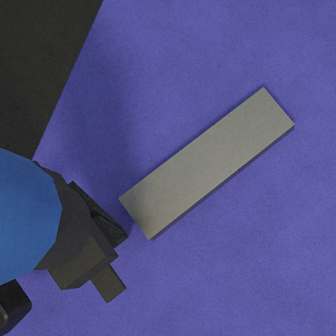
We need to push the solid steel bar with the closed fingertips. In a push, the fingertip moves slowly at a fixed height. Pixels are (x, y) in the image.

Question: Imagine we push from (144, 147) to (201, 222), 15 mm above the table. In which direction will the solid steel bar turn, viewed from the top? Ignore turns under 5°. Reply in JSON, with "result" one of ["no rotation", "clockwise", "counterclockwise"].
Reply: {"result": "counterclockwise"}
